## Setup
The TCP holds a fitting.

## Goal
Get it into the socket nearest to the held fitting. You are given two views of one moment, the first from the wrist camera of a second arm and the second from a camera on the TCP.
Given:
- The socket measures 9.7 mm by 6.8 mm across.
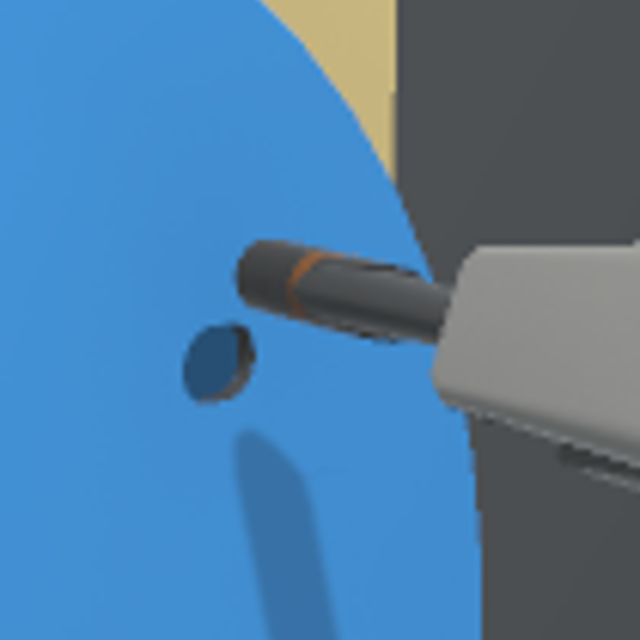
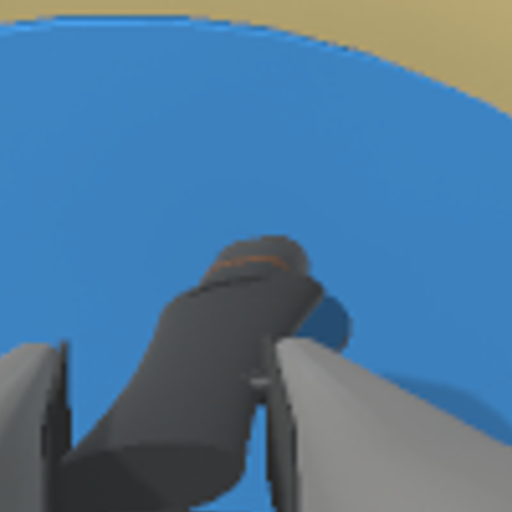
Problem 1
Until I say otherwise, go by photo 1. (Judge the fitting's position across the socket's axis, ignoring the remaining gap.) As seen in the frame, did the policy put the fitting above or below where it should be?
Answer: Above
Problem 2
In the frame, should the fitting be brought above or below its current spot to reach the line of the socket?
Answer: Below
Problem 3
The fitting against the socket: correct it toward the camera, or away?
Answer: away
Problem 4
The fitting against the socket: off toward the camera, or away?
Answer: toward the camera
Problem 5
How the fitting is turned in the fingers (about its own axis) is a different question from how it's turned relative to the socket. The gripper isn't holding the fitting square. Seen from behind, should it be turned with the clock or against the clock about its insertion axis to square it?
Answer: It should be turned with the clock.
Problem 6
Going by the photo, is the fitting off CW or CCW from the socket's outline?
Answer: It's off 12.0° CW.
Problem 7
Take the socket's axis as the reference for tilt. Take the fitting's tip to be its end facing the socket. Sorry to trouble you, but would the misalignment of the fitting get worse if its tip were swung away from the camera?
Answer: Yes
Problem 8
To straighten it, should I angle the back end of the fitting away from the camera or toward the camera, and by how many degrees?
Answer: Away from the camera, 13.6 degrees
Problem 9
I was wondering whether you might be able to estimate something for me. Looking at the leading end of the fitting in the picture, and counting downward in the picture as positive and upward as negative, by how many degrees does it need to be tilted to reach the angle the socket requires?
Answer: +2.9°
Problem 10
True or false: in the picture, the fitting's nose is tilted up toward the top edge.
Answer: True
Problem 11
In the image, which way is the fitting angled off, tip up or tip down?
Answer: Tip up
